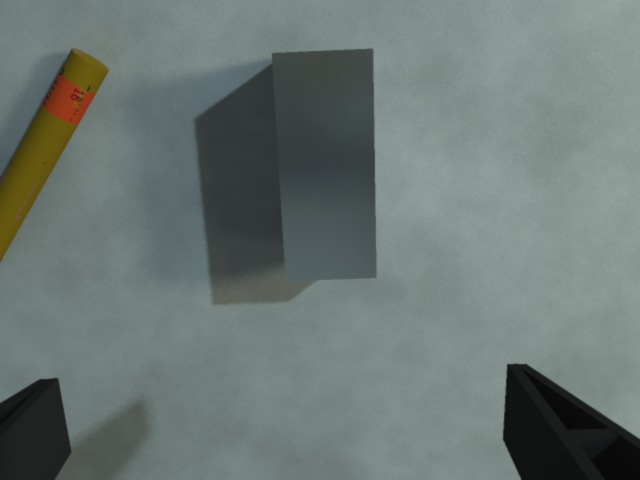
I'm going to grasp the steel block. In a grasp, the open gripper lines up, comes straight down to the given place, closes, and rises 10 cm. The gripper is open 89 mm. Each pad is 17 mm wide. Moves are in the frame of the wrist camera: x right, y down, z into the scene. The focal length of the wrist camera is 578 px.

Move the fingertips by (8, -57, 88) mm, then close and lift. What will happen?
The fingers miss it, and close on air.
